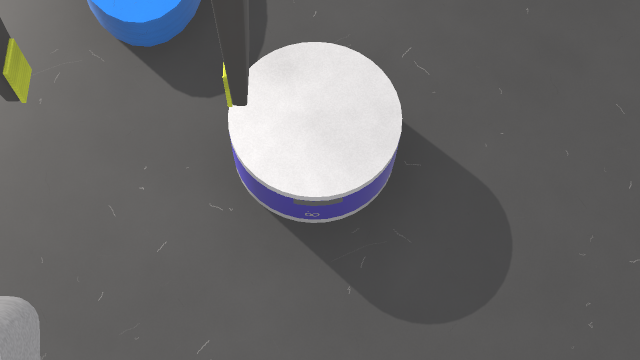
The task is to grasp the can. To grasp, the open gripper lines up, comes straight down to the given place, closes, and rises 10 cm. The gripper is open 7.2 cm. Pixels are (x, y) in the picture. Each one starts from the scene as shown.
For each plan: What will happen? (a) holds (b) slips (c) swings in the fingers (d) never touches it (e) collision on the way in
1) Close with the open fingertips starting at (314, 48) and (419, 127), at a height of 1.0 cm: b
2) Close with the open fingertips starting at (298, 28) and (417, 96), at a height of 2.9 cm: b
